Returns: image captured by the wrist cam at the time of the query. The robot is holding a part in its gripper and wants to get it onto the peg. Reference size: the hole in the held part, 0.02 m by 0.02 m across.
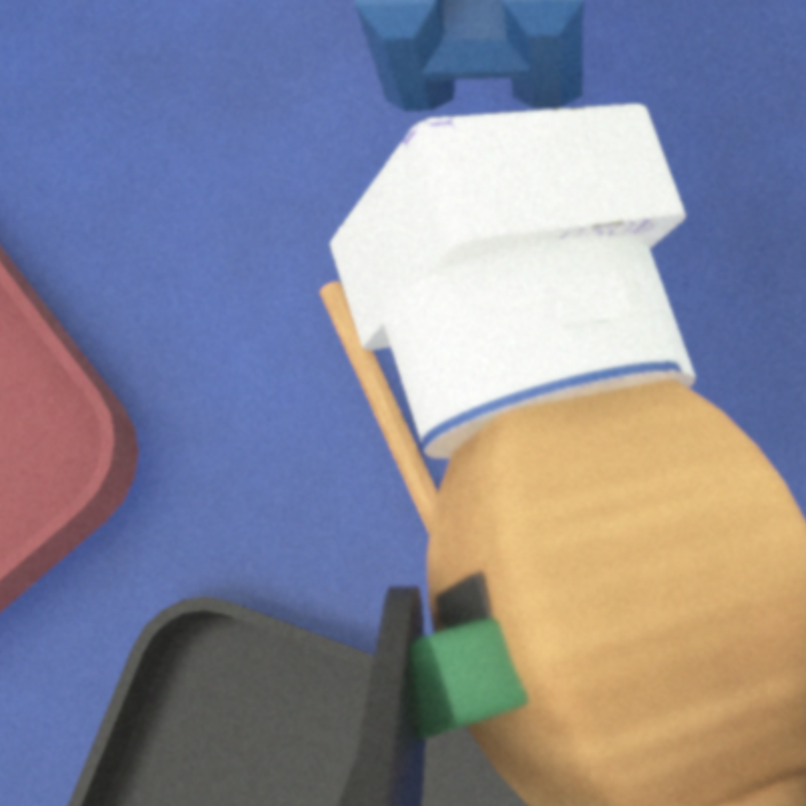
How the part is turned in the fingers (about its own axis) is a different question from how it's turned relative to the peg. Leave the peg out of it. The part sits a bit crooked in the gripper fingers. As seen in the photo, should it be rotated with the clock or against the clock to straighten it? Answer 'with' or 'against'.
against

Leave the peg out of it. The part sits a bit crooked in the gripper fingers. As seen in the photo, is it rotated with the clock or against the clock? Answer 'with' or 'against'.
with

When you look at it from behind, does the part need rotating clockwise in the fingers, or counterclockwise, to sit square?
counterclockwise

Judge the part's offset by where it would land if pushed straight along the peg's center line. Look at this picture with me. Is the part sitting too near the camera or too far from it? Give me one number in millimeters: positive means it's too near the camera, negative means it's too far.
-4.9 mm

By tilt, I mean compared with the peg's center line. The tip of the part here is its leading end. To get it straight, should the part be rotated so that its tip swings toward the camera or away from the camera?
Toward the camera

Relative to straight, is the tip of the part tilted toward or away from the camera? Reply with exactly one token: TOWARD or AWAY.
AWAY

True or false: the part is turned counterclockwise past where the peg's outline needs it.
False

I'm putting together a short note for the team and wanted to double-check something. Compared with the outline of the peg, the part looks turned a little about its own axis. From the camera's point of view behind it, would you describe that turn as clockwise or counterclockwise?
Clockwise

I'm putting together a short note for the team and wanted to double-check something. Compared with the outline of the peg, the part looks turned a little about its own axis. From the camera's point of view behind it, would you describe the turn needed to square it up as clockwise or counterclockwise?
Counterclockwise

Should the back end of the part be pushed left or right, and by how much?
Left, 18°
